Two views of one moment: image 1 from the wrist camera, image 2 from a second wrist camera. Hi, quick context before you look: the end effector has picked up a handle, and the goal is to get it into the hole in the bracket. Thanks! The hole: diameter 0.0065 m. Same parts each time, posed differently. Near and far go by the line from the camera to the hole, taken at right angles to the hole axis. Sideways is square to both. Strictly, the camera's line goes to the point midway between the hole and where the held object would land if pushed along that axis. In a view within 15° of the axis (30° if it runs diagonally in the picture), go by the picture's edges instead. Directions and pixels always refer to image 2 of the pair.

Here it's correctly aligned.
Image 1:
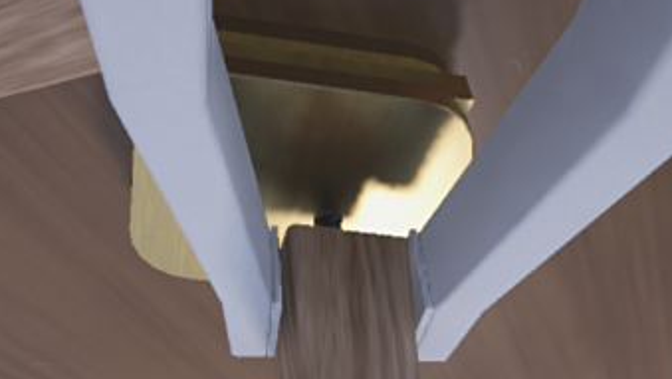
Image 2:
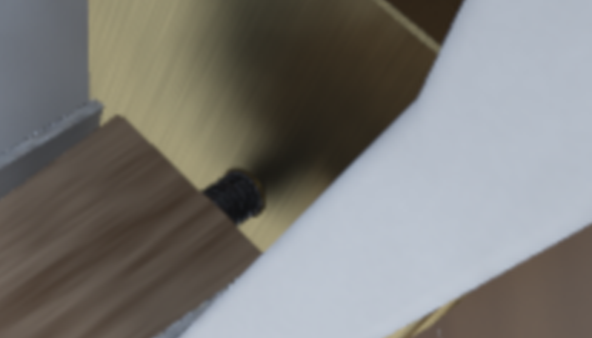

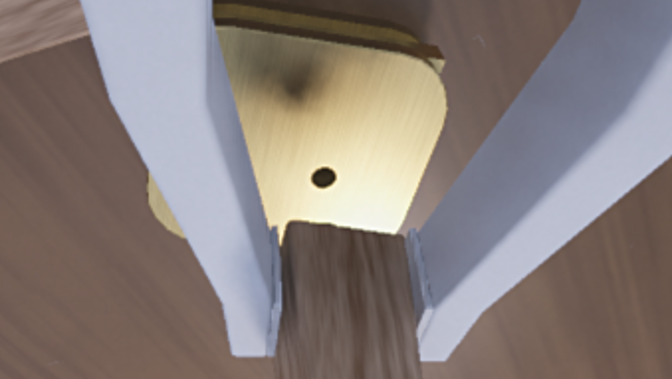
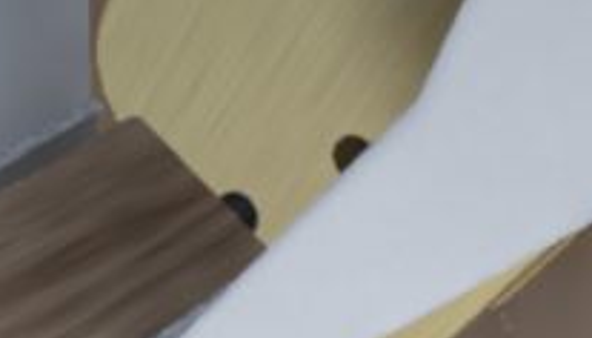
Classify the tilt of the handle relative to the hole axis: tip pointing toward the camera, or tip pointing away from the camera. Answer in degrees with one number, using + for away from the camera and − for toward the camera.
-0.6
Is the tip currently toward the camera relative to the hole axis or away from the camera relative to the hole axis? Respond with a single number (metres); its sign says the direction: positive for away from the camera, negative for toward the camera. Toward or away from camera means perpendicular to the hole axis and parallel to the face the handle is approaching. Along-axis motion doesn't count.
0.0007

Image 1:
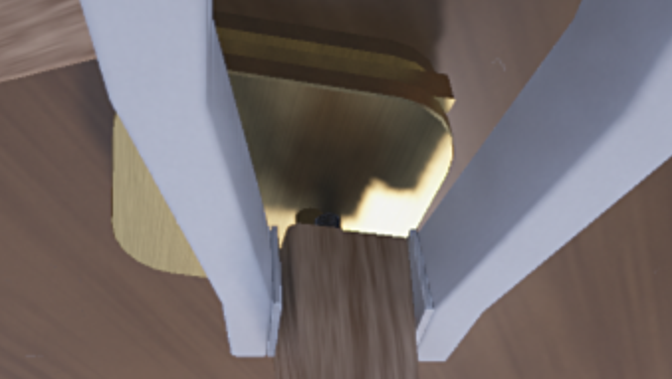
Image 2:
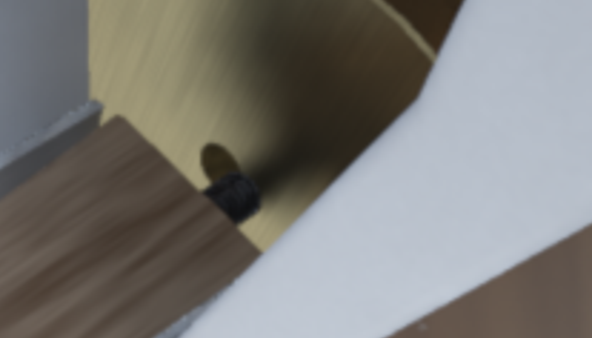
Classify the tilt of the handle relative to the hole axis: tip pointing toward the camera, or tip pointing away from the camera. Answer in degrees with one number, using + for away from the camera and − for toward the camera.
0.8
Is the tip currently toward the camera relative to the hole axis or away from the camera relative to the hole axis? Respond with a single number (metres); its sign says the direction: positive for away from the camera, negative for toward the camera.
-0.0013

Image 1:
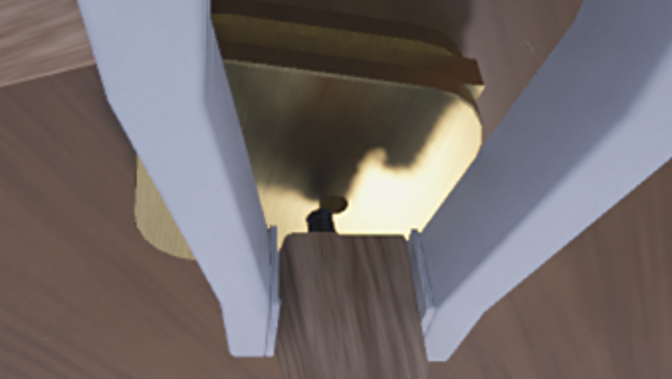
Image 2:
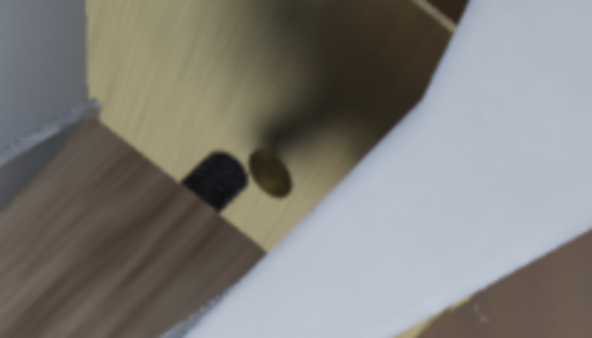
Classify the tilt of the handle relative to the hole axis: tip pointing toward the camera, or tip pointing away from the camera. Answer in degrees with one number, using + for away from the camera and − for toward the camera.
0.4
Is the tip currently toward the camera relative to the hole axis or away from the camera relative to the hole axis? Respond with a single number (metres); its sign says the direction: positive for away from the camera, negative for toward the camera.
0.0013
